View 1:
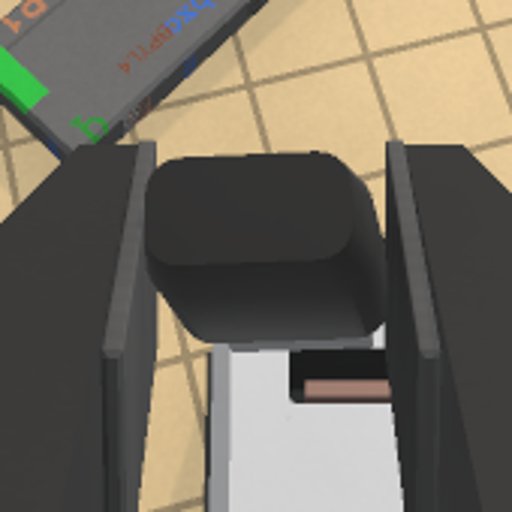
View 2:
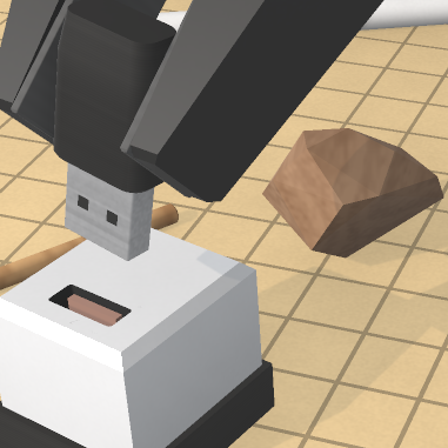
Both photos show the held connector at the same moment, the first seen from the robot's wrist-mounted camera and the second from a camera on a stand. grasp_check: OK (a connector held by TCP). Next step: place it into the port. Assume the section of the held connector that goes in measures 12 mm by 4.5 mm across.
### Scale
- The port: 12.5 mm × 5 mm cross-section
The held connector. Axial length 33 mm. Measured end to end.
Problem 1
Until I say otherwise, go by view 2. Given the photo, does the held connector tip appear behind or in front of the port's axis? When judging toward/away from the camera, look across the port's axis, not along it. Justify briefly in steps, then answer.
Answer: View 2: tip at (106, 239), port at (89, 305)
View 1: tip at (302, 323), port at (358, 375)
Let g be the gap along the axis, d the offset away from view 2's camera, and s the offset to the right in view 2
s ≈ 3.6 mm
In view 2 it looks 8.8 mm out along the axis: 0.82 g + 0.57 d - 0.01 s = 8.8
In view 1 it looks -5.2 mm across the axis (right is positive): 0.83 d - 0.56 s = -5.2
Solving: g = 13.4 mm, d = -3.8 mm
So: In front
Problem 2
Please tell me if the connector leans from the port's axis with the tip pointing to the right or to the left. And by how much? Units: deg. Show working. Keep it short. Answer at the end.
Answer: Tip at (106, 239)
30 mm back along its center line: (120, 43)
If it were straight, that would be at (80, 43)
The difference has a component of 39.1 px to the right
At about 7.91 px/mm, that's 39.1 / 7.91 = 4.9 mm
Its top leans asin(4.9 / 30) = 9° that way, so its tip points to the left
So: Left, 9 degrees
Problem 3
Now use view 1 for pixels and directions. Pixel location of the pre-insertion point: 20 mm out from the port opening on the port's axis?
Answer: (368, 294)
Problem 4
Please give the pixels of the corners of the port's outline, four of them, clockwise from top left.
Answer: (289, 347), (426, 347), (429, 403), (289, 403)
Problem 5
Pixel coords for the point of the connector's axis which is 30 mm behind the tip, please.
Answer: (254, 221)
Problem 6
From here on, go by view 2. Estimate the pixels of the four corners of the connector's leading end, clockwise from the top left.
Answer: (63, 227), (85, 216), (149, 250), (127, 262)
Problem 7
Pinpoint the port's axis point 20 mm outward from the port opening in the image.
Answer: (72, 188)
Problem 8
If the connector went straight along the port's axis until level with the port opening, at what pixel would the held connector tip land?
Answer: (116, 316)
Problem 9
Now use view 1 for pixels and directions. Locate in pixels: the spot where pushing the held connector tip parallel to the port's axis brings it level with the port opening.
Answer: (300, 375)
